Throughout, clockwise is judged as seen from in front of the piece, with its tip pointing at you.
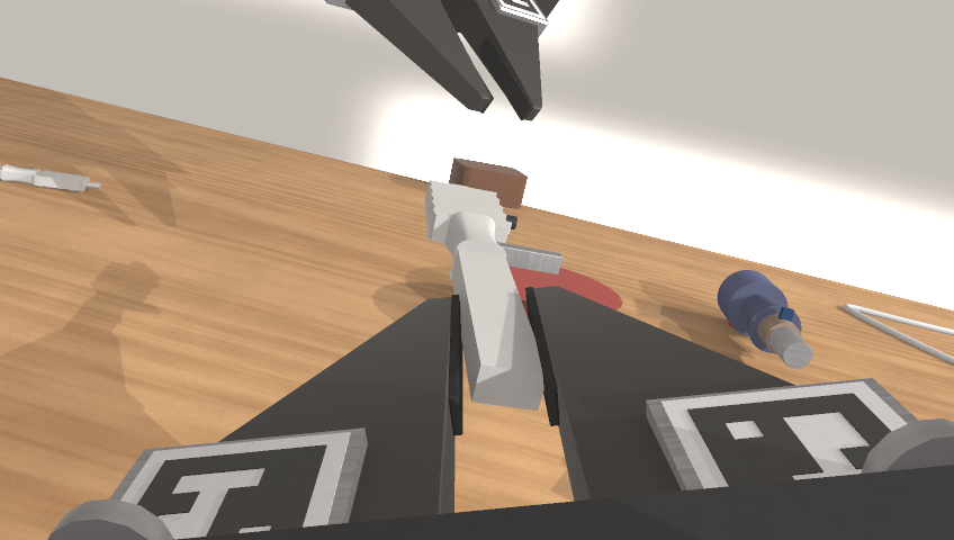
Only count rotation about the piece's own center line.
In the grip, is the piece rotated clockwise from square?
no
